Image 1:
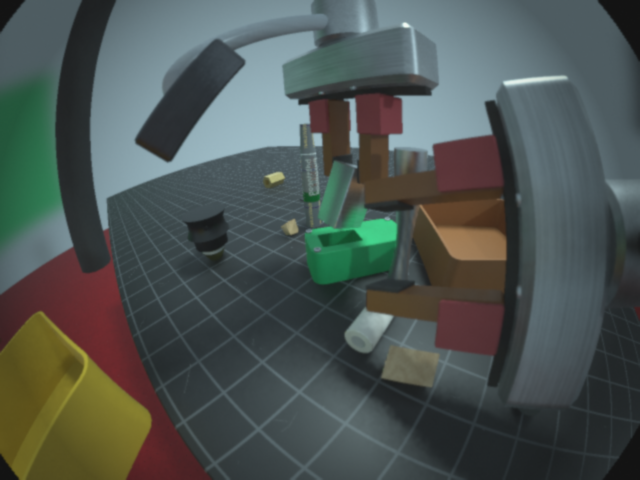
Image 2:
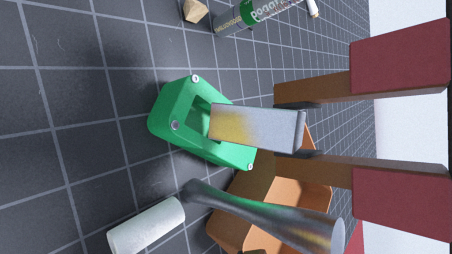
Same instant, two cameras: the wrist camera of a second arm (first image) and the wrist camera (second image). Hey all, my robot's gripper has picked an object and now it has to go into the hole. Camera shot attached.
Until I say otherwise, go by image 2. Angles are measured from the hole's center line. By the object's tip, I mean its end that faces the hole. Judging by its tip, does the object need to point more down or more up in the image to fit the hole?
down

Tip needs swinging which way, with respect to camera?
Away from the camera.

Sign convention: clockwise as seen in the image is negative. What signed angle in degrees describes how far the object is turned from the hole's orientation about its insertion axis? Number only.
27

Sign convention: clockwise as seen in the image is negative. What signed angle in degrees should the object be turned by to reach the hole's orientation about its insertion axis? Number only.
-27
